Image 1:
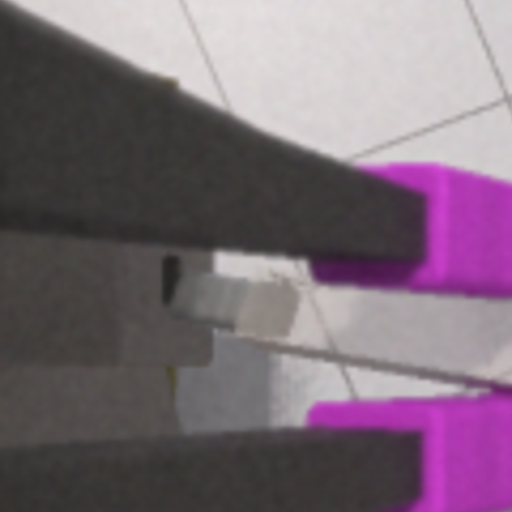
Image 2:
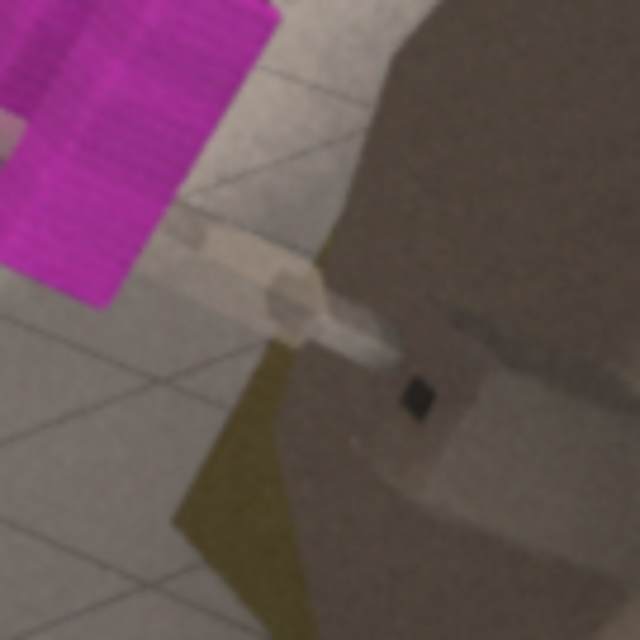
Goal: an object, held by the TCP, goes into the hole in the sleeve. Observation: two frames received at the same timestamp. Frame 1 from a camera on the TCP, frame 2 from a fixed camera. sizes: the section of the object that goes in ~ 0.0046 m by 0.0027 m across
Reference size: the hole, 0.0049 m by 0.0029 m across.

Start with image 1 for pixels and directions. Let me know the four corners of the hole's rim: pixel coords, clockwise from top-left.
(161, 254), (182, 256), (181, 309), (160, 308)

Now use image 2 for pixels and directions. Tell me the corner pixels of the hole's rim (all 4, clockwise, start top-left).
(415, 370), (439, 394), (421, 426), (397, 402)

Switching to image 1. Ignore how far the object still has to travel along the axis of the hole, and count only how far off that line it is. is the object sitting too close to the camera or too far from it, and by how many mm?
too close to the camera, 2.5 mm

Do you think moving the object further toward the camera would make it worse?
Yes

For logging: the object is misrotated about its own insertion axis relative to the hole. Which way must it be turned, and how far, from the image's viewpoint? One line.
counterclockwise 19 degrees

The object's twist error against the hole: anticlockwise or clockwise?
The twist error is clockwise.

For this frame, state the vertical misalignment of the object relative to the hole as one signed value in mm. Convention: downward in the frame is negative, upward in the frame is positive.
-1.3 mm

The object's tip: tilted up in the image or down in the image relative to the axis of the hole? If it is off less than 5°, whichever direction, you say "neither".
up

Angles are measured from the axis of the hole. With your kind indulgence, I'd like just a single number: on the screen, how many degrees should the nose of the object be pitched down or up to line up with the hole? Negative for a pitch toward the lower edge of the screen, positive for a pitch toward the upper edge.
-7°

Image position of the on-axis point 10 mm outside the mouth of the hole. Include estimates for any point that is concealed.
(268, 282)

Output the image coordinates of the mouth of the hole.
(171, 281)

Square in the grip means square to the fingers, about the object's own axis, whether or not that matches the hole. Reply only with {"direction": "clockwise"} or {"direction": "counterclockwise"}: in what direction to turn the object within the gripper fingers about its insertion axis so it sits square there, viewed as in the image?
{"direction": "counterclockwise"}

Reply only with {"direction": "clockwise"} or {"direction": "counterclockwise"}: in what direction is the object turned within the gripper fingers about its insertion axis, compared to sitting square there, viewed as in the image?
{"direction": "clockwise"}

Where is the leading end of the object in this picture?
(183, 296)

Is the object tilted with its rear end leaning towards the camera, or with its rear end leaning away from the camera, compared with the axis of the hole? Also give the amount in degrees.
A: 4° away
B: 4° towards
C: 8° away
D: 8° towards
B

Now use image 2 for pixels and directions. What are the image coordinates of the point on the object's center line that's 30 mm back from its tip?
(69, 189)

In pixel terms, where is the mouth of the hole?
(418, 398)

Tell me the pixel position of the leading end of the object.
(393, 351)

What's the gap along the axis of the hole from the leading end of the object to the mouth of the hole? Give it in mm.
3.1 mm

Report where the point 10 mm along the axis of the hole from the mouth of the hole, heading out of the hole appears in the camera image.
(312, 356)

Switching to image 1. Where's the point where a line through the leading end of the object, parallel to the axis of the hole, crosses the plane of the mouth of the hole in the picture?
(154, 296)

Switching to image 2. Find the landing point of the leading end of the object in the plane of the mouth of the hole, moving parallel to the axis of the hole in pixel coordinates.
(426, 364)

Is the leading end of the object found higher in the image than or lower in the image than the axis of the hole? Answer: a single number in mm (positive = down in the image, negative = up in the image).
-2.7
